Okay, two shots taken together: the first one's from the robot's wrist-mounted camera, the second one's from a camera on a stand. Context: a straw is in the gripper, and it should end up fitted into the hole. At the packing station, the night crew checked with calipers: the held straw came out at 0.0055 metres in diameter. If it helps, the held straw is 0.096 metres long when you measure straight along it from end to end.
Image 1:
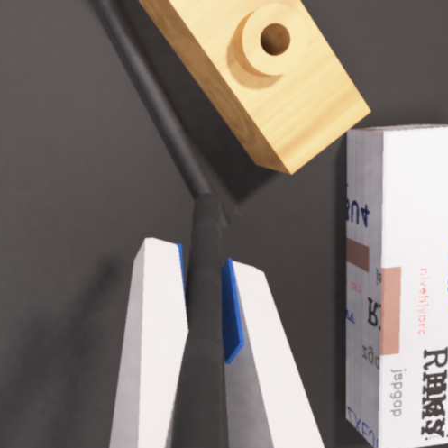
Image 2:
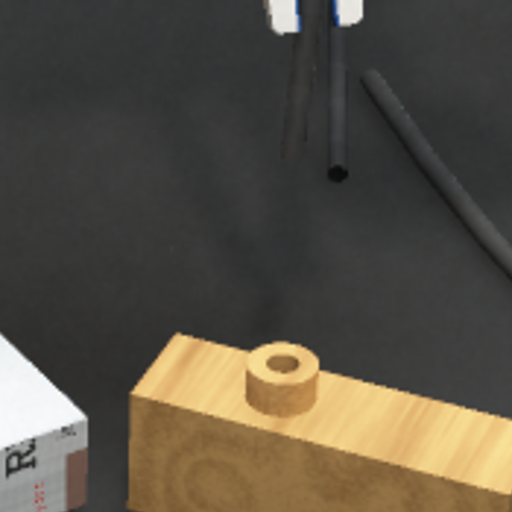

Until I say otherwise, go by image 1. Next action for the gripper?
Tilt the straw's tail end 13° to the right and 14° toward the top of the picture, pivoting on its leading end. Move the straw 22 mm to the right and 35 mm toward the top of the picture. Then push it straight in.

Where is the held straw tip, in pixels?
(207, 205)

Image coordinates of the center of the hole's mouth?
(275, 39)

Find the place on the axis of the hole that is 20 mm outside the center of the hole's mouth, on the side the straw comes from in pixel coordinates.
(305, 29)

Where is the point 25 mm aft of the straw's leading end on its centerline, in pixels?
(204, 261)

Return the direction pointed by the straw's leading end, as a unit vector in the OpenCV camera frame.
[0.07, -0.45, 0.89]

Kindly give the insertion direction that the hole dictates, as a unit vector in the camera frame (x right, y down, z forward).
[-0.16, -0.22, 0.96]

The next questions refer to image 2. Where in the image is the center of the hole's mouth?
(283, 363)

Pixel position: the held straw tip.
(292, 158)

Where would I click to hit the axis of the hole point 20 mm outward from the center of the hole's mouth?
(288, 286)

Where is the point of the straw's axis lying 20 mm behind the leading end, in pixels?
(302, 69)

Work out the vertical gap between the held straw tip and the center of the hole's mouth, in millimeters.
28 mm

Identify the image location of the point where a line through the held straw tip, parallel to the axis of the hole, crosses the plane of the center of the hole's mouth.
(285, 262)

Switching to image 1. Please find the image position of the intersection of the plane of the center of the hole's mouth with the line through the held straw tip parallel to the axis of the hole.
(183, 190)
